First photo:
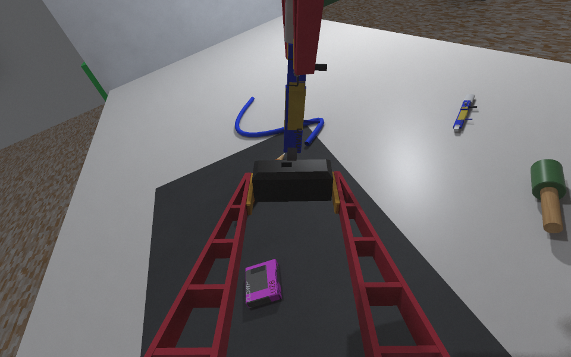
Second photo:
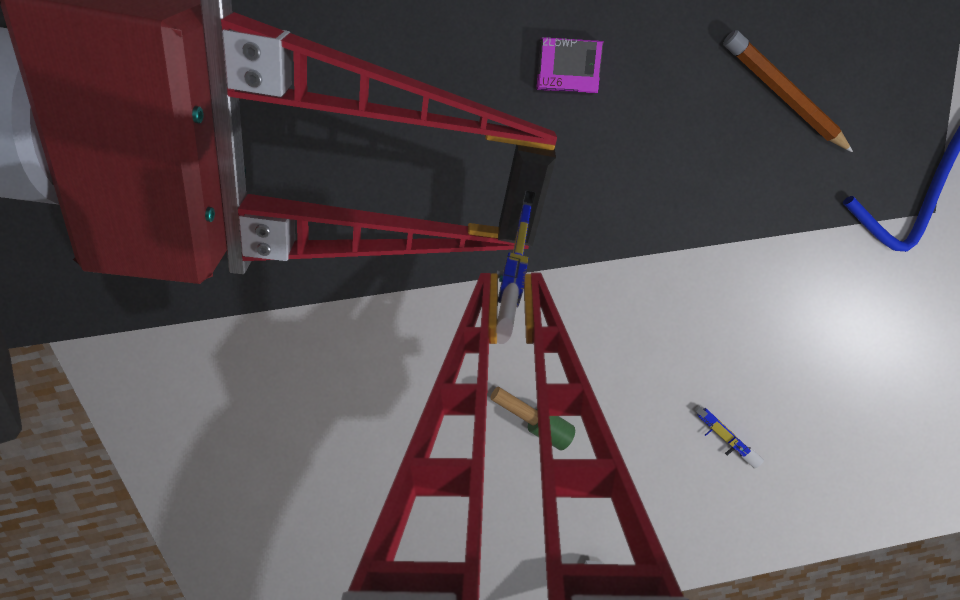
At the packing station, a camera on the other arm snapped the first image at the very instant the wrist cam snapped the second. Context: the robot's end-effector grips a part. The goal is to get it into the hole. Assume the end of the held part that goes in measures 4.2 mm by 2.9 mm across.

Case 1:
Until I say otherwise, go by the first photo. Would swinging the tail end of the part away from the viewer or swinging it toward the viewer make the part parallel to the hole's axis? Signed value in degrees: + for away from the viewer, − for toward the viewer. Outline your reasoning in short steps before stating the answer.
Tip at (291, 158)
30 mm back along its center line: (295, 99)
If it were straight, that would be at (290, 96)
The difference has a component of 3.2 px toward the viewer
At about 1.22 px/mm, that's 3.2 / 1.22 = 2.6 mm
Its tail end leans asin(2.6 / 30) = 5° that way, so its tip points away from the viewer
So: +5
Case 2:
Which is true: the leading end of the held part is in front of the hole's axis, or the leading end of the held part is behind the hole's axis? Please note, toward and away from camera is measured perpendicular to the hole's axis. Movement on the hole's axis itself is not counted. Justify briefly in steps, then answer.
The first photo: tip at (291, 158), hole at (286, 164)
The second photo: tip at (526, 208), hole at (529, 197)
Let g be the gap along the axis, d the offset away from the first photo's camera, and s the offset to the right in the first photo
s ≈ 2.5 mm
In the first photo it looks 2.6 mm out along the axis: 0.79 g + 0.62 d - 0.01 s = 2.6
In the second photo it looks -1.3 mm across the axis (right is positive): 0.97 d - 0.25 s = -1.3
Solving: g = 3.9 mm, d = -0.7 mm
So: In front
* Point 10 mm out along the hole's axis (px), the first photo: (285, 146)
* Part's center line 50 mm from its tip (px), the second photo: (511, 291)
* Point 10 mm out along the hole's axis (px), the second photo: (529, 209)
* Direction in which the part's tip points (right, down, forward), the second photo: [0.14, -0.60, 0.79]
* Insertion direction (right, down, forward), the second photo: [0.05, -0.57, 0.82]
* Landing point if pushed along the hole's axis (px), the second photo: (525, 203)
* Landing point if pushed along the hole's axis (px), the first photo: (291, 165)
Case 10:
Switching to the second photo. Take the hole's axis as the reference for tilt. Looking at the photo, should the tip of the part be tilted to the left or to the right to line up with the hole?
To the left.
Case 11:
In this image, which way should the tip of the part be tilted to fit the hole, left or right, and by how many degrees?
Left, 6 degrees
